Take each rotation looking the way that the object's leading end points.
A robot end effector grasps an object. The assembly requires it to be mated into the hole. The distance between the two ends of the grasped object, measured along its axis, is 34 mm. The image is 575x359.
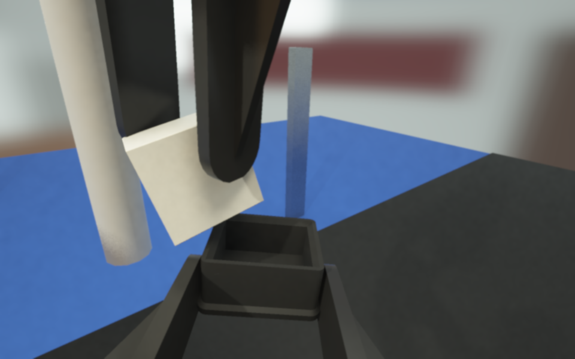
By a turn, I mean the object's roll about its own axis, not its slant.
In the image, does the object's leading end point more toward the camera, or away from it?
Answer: away
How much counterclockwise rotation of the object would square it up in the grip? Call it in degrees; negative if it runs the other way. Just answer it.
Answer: 25
